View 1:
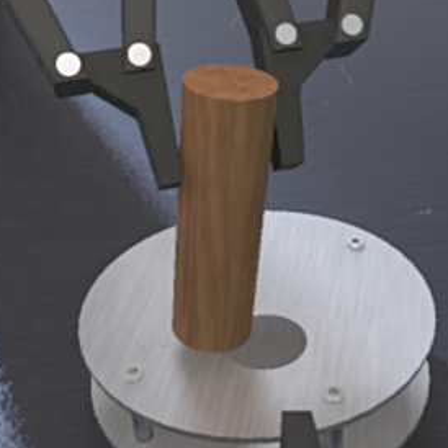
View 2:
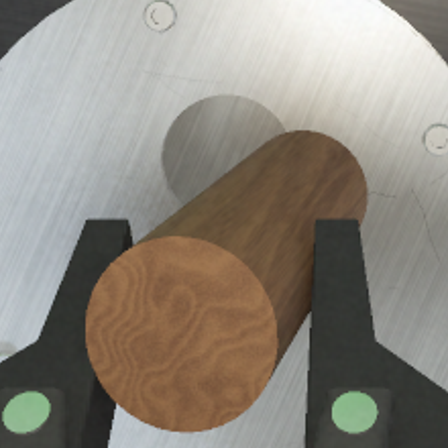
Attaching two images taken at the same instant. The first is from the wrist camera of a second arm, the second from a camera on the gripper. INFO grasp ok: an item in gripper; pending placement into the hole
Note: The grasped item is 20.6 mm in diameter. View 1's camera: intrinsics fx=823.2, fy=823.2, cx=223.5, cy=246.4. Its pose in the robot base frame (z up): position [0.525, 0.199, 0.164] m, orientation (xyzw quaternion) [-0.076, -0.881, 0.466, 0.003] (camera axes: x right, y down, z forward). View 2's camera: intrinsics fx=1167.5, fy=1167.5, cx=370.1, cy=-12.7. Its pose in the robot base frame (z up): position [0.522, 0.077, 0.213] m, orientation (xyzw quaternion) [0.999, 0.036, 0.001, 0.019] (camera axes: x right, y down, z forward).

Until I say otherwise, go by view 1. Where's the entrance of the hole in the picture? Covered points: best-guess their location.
(265, 340)

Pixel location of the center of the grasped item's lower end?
(211, 326)

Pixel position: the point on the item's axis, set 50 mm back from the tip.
(225, 150)

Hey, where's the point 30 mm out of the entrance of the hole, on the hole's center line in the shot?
(260, 244)

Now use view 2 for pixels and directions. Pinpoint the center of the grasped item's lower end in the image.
(304, 194)

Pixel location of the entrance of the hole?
(226, 160)

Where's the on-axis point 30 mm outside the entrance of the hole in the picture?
(200, 200)

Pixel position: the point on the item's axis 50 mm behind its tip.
(221, 287)

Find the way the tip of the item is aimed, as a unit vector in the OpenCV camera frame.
[0.14, -0.04, 0.99]

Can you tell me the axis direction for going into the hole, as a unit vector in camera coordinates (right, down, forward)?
[0.00, -0.04, 1.00]

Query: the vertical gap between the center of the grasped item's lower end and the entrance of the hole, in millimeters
4 mm

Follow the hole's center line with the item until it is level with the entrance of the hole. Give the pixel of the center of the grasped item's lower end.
(305, 189)

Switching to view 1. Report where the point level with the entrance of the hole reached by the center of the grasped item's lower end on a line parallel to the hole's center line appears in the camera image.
(212, 338)

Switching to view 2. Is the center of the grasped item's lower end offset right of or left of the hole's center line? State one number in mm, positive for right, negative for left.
13

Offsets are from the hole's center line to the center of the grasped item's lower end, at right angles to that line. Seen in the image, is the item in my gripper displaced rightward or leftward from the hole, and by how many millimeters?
Rightward, 13 mm

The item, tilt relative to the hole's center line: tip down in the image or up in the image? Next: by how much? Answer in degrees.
Up, 0.4°

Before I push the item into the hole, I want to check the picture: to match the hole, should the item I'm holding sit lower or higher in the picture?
higher

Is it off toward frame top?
No

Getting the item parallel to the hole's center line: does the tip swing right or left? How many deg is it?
Left, 7.9°

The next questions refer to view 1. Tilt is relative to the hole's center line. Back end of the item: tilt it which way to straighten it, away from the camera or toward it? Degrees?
Toward the camera, 1.8°

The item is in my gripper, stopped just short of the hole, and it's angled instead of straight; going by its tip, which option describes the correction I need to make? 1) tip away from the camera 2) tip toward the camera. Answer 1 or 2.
1

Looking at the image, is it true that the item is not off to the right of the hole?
Yes

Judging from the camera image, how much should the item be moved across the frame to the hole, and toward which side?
13 mm toward the right
